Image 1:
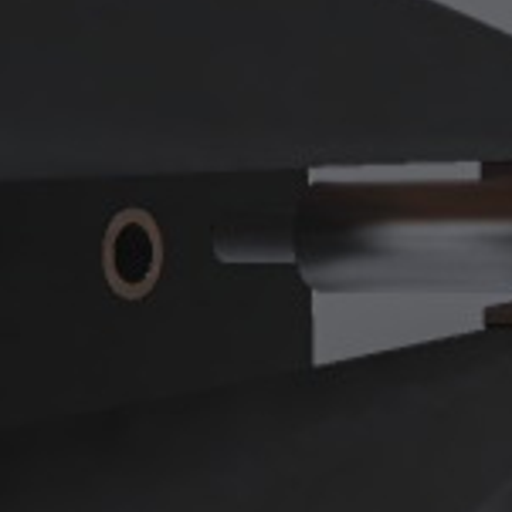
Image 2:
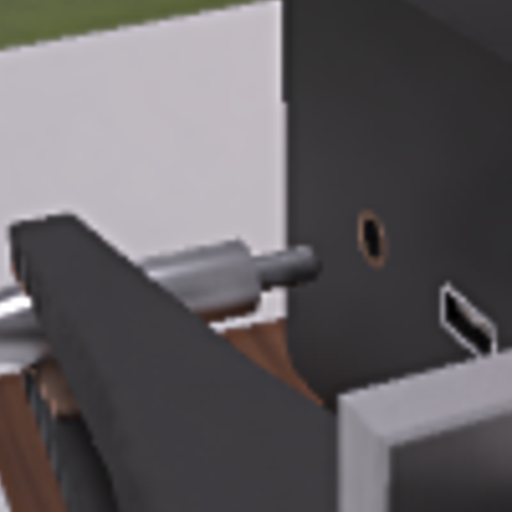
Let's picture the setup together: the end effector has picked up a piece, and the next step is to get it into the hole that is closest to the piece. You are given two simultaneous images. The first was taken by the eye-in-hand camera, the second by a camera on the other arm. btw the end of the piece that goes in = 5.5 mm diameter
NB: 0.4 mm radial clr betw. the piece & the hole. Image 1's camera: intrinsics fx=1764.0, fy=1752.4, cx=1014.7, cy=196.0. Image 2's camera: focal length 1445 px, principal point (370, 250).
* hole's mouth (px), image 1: (132, 253)
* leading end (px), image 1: (220, 235)
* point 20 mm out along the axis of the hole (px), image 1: (317, 252)
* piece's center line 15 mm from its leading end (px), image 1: (362, 235)
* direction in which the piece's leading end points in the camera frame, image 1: [-0.99, 0.01, 0.14]
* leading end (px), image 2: (314, 262)
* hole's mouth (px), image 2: (372, 238)
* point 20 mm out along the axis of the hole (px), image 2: (250, 265)
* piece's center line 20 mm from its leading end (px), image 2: (187, 289)
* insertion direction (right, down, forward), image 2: [0.89, -0.20, 0.42]
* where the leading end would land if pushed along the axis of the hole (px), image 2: (372, 249)
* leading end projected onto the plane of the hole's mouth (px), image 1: (131, 236)
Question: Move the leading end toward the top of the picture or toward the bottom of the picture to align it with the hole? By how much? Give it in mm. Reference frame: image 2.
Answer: 2 mm up
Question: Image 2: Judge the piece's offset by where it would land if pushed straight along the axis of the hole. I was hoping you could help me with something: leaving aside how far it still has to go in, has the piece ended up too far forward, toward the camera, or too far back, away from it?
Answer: back
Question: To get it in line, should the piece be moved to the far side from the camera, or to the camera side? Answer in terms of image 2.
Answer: To the camera side, 1 mm.
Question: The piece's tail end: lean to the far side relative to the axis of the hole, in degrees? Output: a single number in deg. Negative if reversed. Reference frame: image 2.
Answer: 0.4
